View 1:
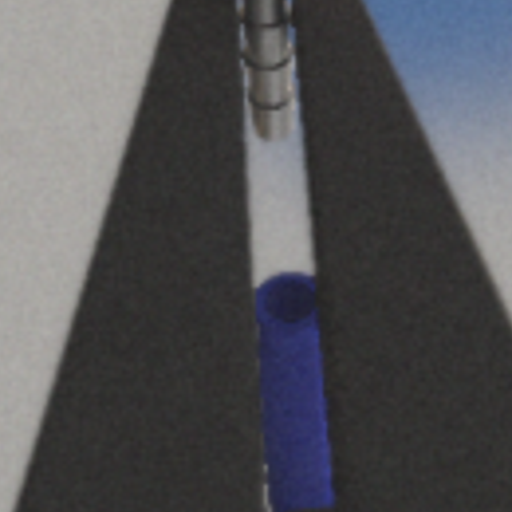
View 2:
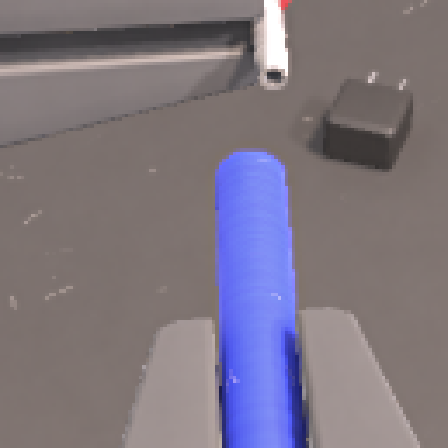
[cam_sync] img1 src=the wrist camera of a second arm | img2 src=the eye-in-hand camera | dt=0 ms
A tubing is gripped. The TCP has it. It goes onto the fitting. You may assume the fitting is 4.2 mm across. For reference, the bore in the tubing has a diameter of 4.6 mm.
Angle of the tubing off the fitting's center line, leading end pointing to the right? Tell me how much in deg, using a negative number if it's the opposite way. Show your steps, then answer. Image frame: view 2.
Leading end at (250, 177)
30 mm back along its center line: (260, 377)
If it were straight, that would be at (269, 376)
The difference has a component of 8.6 px to the left
At about 11.26 px/mm, that's 8.6 / 11.26 = 0.8 mm
Its tail end leans asin(0.8 / 30) = 2° that way, so its leading end points to the right
Answer: 2
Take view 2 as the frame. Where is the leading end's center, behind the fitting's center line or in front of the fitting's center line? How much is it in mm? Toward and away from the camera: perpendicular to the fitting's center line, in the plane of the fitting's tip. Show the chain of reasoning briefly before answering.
View 2: leading end at (250, 177), fitting at (273, 78)
View 1: leading end at (290, 301), fitting at (273, 127)
Let g be the gap along the axis, d the offset away from view 2's camera, and s the offset to the right in view 2
s ≈ -3.7 mm
In view 2 it looks 10.0 mm out along the axis: 0.55 g + 0.84 d + 0.02 s = 10.0
In view 1 it looks 15.4 mm out along the axis: 0.66 g - 0.02 d - 0.75 s = 15.4
Solving: g = 19.1 mm, d = -0.5 mm
Answer: In front, 0.5 mm
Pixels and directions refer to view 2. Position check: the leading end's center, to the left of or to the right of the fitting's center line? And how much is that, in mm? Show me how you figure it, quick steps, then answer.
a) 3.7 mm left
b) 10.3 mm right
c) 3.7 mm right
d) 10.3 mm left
Leading end at (250, 177), fitting at (273, 78)
Gap along the axis ≈ 19.1 mm
Pushed straight on, it lands at (240, 77)
Its miss has a component of 32.7 px to the left
Scale that way ≈ 8.79 px/mm
Offset = 32.7 / 8.79 = 3.7 mm
Answer: a
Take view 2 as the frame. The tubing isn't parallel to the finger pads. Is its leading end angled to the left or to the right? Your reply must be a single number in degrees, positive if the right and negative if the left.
1
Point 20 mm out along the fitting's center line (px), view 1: (283, 273)
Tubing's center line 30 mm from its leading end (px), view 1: (303, 488)
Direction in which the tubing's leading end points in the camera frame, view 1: [-0.01, -0.79, -0.62]
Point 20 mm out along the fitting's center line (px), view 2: (286, 182)
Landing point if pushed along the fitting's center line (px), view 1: (281, 161)
